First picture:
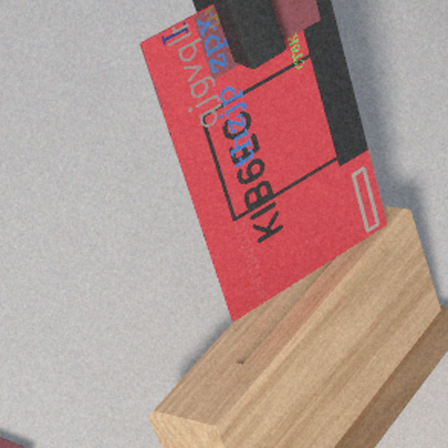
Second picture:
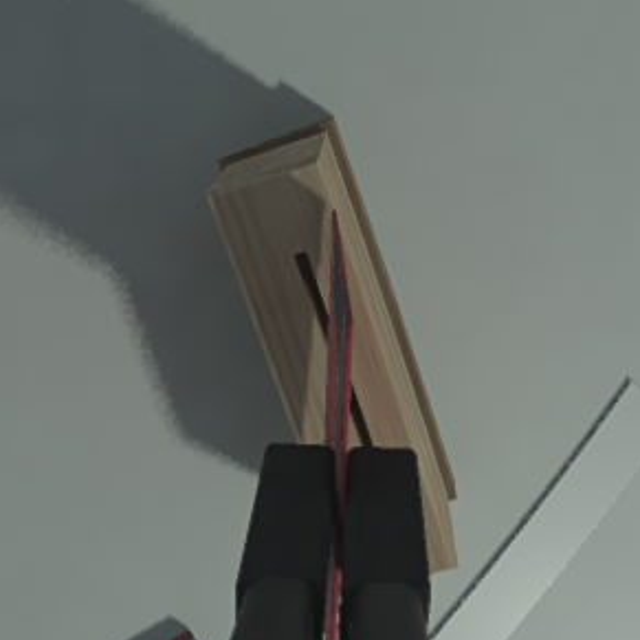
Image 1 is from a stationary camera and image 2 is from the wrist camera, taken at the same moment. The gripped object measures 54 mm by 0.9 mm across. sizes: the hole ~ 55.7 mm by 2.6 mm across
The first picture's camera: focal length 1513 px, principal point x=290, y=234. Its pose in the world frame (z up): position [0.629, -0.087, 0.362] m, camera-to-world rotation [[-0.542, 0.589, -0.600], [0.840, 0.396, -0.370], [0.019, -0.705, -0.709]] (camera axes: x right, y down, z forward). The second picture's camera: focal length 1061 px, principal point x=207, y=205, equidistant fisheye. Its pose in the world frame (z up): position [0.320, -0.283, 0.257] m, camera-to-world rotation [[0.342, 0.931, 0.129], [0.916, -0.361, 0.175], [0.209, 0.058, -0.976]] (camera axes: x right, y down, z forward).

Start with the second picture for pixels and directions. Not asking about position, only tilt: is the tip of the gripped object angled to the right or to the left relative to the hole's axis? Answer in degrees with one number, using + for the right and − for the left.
-2
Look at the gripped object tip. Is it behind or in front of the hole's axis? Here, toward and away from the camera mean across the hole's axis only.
in front
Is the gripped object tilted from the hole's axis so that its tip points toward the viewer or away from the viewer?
away
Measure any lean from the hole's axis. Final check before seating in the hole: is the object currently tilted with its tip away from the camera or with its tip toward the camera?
It is tilted with its tip 2° away from the camera.
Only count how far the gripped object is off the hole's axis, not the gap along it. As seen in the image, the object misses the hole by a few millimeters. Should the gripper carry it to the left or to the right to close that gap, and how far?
To the right, 3.3 mm
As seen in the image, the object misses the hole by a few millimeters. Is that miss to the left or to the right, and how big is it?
To the left, 3.3 mm
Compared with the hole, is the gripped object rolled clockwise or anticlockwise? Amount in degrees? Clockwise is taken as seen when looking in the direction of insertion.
clockwise, 20°
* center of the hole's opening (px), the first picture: x=296, y=298
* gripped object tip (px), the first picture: x=311, y=272
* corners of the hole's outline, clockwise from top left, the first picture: x=345, y=237, x=352, y=238, x=242, y=364, x=235, y=362
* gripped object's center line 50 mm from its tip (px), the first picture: x=267, y=119
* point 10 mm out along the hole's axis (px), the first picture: x=285, y=269
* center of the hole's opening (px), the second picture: x=343, y=378
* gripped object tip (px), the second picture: x=329, y=342
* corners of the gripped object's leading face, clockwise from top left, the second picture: x=331, y=216, x=336, y=216, x=327, y=459, x=322, y=459
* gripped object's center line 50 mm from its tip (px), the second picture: x=334, y=431
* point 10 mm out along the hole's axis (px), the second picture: x=342, y=395
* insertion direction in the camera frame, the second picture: [0.14, -0.19, 0.97]
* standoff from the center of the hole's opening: 2.2 mm
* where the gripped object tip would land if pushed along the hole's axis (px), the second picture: x=330, y=338
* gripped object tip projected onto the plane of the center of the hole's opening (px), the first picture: x=313, y=278
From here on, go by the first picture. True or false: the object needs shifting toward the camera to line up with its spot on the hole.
True
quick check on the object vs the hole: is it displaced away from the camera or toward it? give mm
away from the camera, 6.3 mm
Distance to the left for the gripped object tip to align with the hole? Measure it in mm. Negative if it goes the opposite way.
+6.4
